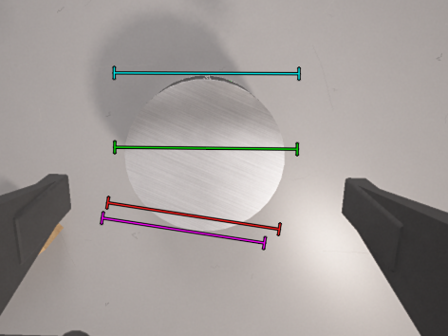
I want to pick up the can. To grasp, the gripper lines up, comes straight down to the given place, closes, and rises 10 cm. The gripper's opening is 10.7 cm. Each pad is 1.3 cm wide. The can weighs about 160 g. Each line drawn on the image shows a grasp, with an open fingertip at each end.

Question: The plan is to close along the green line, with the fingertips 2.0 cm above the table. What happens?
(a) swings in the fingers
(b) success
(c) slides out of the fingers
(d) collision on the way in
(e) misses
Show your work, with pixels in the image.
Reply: Open fingertips: [114, 147] and [297, 149]
Way in: clear.
The fingers overlap it by 1.5 cm from their tips.
Width at the pads: 8.4 cm
Once gripped, the pads press on it head-on.
Weight: about 160 g
Center of mass: [204, 148], 0.1 cm horizontally from the middle of where it's gripped
The pads can hold that.
Answer: b
